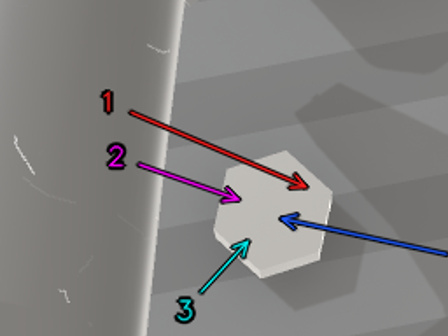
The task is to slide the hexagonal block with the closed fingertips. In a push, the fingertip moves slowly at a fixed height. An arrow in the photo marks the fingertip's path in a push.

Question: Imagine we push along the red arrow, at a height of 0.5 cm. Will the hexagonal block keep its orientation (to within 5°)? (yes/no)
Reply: no

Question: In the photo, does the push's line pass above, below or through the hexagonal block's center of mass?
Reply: Above it

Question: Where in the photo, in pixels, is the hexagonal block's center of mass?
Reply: (273, 215)

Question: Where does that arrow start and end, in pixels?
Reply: From (130, 112) to (305, 186)
